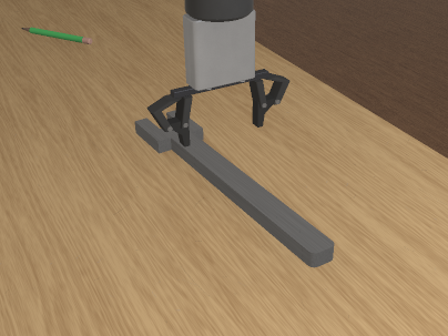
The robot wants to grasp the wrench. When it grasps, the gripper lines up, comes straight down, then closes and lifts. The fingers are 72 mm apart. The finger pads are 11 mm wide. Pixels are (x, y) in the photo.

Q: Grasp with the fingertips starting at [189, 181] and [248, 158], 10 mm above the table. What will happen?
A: It's held firmly, and lifts cleanly.
